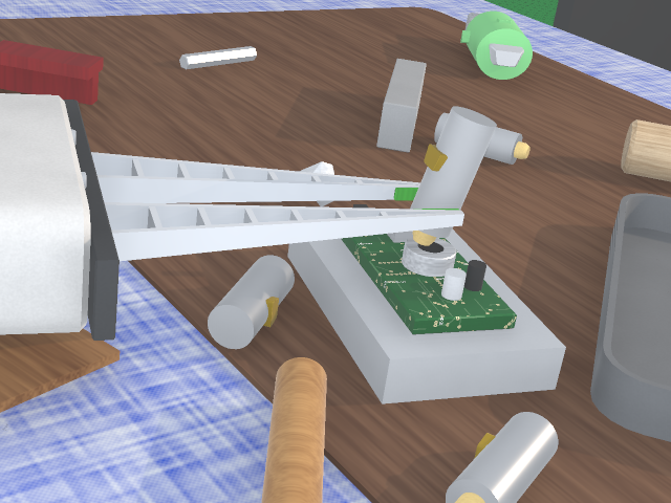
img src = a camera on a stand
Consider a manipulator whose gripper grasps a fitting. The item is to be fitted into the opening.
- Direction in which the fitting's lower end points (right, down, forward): [-0.34, 0.87, 0.36]
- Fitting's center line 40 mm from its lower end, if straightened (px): x=441, y=131
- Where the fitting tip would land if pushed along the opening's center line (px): x=420, y=245

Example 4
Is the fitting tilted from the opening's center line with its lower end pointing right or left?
Left

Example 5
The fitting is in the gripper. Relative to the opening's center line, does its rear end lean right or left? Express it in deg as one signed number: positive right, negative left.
11.8
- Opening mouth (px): x=430, y=246
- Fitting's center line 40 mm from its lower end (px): x=466, y=135
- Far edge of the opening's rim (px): x=431, y=241
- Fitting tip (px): x=421, y=241

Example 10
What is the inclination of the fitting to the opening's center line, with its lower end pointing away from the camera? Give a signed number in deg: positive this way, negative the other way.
-4.6
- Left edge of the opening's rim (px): x=418, y=244
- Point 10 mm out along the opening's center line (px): x=435, y=220
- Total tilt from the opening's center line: 12.6°
